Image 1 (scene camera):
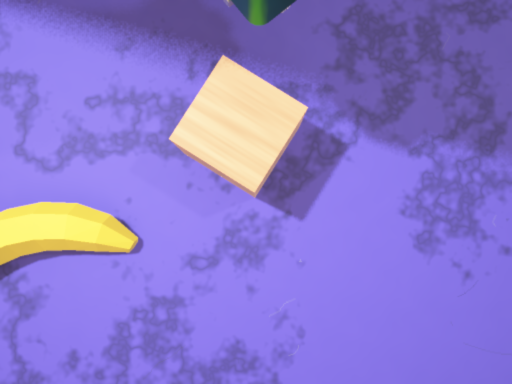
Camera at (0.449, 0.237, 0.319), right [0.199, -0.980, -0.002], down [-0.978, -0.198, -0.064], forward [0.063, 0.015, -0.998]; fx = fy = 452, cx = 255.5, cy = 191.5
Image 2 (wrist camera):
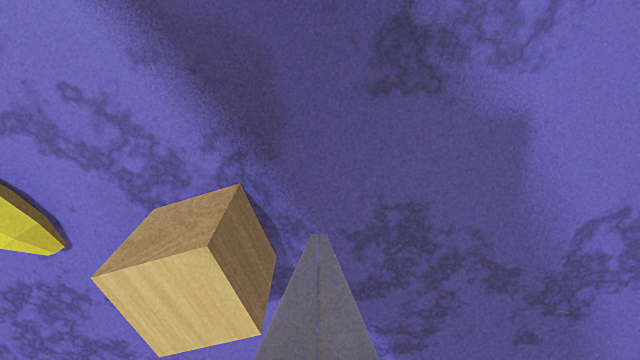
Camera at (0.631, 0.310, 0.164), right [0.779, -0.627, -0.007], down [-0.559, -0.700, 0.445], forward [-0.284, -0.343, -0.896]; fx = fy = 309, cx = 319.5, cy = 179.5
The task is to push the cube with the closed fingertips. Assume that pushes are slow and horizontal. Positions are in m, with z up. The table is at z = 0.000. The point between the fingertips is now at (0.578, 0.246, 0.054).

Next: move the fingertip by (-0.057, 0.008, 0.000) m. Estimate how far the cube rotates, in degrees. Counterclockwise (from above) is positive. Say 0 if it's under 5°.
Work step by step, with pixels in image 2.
The push goes from (318, 237) to (217, 286).
In image 2, it goes mostly left.
The center of mass is at (201, 265). Projected to the push's height, it's at (184, 298).
The push's line passes through the center of mass.
Pushing left, through the center of mass, slides it with almost no turn.
Answer: 0
